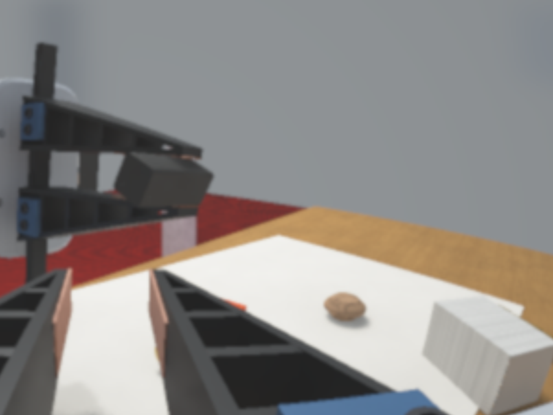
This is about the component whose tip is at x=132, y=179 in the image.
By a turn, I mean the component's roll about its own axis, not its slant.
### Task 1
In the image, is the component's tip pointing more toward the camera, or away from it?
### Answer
Toward

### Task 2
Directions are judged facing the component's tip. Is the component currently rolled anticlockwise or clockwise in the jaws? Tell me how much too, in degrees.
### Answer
24 degrees clockwise

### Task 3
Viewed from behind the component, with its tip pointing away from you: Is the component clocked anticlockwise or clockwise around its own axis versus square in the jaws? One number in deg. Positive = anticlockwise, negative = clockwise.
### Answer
24

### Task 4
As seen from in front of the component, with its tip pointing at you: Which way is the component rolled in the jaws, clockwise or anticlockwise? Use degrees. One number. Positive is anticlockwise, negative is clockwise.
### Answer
-24
